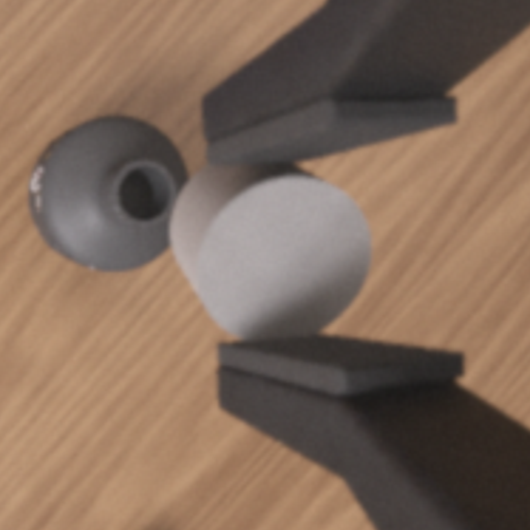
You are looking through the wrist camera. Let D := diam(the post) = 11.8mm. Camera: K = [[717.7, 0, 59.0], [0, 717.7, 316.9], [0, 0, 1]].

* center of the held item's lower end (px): (243, 224)
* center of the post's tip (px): (144, 193)
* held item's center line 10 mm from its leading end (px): (270, 251)
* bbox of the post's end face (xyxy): [112, 159, 176, 227]
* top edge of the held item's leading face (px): (253, 149)
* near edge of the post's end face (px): (112, 193)
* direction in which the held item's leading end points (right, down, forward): [-0.04, -0.39, 0.92]
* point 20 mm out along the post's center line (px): (186, 191)
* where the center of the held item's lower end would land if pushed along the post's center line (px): (132, 217)
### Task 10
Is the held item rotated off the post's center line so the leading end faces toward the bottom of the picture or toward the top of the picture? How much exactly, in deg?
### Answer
14° up
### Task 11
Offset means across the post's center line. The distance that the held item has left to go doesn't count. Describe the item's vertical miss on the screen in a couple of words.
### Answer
Too far down
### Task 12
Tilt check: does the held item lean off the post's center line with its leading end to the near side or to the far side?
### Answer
far side
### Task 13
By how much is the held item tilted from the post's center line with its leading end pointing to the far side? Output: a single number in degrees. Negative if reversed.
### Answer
+9
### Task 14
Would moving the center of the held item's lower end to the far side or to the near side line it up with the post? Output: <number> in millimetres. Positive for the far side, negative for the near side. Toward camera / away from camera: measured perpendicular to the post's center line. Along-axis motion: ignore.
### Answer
+2
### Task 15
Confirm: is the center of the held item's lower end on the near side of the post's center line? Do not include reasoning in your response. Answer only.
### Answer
yes
